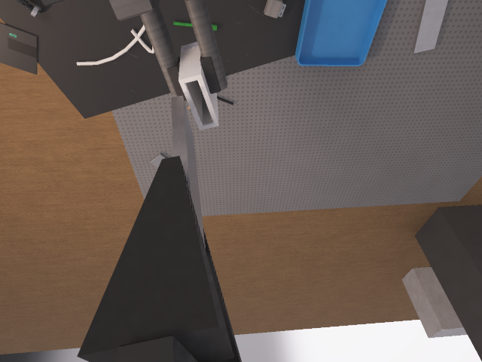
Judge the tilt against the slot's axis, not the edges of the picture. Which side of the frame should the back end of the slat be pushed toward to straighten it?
Left
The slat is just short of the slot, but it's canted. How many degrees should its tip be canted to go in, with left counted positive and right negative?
-4°
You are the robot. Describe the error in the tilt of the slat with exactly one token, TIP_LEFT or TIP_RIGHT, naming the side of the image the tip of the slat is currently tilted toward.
TIP_LEFT
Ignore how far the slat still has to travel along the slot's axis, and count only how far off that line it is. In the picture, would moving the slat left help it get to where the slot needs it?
No
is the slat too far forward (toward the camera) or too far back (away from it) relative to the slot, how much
too far back, 9.7 mm
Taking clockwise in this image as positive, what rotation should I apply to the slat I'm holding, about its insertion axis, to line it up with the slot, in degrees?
-8°
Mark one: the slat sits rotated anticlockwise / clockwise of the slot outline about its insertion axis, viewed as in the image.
clockwise
